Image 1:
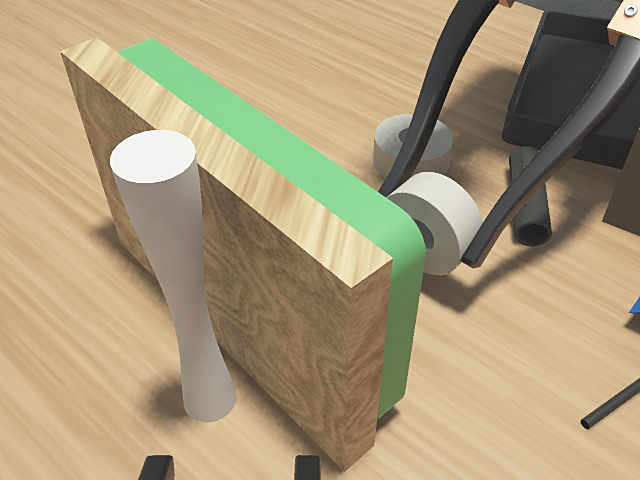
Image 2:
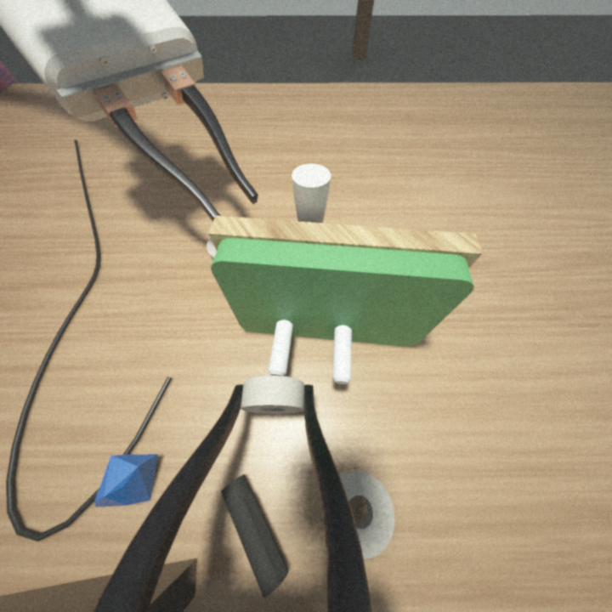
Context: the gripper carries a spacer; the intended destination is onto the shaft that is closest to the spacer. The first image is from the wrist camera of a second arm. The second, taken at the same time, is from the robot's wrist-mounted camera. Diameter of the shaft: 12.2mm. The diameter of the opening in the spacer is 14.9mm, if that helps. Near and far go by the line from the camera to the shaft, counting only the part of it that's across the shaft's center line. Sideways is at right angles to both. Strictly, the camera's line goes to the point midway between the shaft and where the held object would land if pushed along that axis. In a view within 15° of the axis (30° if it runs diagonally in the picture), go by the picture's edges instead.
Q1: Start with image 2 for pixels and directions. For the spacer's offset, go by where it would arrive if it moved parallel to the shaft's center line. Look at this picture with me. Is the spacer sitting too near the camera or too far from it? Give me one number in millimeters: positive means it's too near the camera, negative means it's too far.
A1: +4.5 mm

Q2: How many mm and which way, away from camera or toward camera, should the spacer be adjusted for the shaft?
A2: 4.5 mm away from the camera.

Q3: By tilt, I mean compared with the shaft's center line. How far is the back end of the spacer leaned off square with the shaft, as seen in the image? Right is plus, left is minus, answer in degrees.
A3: 6°

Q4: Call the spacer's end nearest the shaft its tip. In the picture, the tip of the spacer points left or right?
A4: left
